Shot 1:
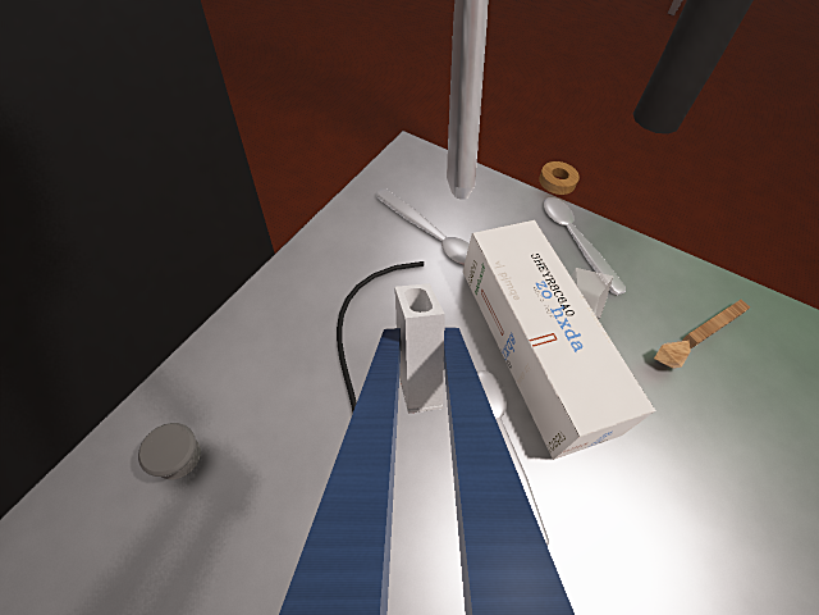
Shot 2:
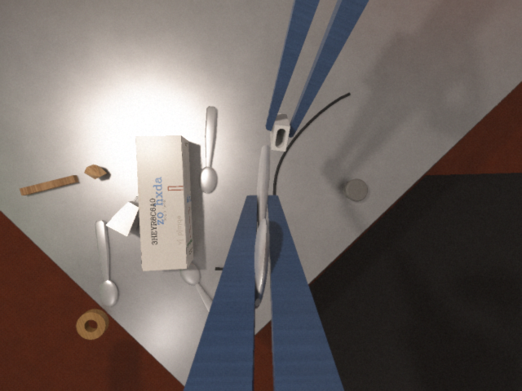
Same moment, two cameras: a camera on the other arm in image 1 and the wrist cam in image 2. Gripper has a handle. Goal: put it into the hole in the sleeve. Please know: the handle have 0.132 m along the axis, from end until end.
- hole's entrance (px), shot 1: (418, 299)
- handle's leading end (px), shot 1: (459, 194)
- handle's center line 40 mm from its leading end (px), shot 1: (468, 41)
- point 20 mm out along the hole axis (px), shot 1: (417, 242)
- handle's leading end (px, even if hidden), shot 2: (264, 153)
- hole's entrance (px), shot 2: (280, 138)
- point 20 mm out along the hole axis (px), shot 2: (281, 147)
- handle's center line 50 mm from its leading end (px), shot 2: (263, 185)
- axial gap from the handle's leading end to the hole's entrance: 33.4 mm
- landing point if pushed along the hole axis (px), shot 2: (264, 137)
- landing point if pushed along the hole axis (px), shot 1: (456, 293)
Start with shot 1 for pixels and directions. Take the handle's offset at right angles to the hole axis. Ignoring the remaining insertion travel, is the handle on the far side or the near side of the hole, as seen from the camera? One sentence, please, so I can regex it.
It is on the far side.
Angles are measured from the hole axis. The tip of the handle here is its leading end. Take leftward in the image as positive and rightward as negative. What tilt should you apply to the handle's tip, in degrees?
-2°
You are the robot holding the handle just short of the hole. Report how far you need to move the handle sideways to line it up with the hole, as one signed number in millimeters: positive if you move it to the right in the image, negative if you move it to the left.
-12.7 mm
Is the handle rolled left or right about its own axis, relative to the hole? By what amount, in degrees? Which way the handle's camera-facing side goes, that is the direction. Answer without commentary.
left, 2°
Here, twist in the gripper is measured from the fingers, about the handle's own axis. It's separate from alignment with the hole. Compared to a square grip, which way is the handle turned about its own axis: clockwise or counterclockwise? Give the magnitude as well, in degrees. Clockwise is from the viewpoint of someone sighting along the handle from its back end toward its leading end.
clockwise, 10°
